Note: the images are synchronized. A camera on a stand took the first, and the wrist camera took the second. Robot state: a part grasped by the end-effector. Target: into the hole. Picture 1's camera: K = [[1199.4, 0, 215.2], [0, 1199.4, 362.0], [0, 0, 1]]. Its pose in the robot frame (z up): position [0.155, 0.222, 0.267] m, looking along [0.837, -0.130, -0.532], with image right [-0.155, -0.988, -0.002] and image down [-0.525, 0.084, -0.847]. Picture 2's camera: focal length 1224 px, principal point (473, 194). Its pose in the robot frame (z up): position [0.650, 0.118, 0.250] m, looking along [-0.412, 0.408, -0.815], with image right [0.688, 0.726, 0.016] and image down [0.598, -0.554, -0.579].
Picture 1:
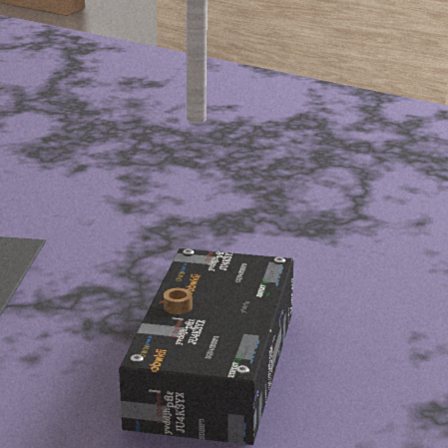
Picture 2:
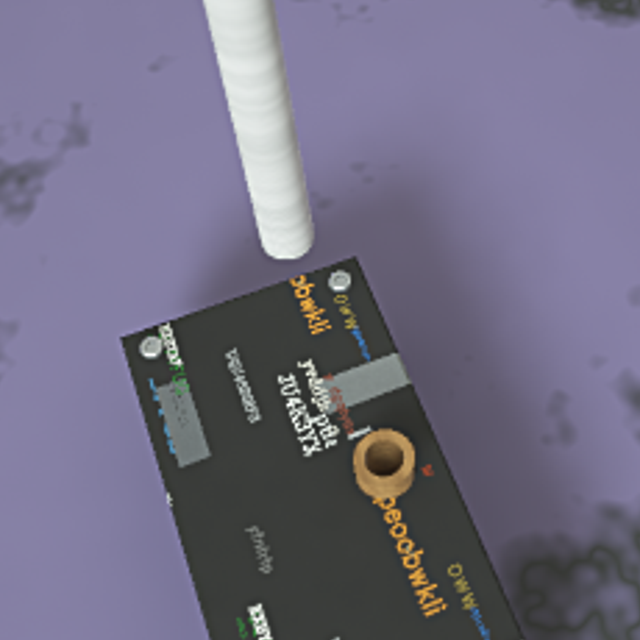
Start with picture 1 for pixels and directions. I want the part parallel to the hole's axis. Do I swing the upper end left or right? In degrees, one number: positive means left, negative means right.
1

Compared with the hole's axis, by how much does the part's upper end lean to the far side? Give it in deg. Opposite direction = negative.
1

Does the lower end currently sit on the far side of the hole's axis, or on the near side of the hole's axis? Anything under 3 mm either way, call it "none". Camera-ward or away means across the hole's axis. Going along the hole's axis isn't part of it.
near side

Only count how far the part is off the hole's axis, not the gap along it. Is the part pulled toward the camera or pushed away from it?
pulled
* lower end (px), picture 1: (196, 119)
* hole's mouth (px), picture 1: (177, 294)
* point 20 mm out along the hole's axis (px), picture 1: (176, 250)
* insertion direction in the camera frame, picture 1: [0.00, 0.85, 0.53]
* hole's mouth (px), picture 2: (384, 457)
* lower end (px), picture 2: (287, 236)
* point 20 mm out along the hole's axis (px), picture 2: (379, 411)
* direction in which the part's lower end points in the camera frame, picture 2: [-0.02, 0.55, 0.83]
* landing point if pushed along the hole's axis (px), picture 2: (331, 459)
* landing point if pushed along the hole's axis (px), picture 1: (198, 301)

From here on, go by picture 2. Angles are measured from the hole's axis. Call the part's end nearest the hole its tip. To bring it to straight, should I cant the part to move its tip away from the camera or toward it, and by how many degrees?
Tip toward the camera, 2°

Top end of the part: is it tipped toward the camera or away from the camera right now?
toward
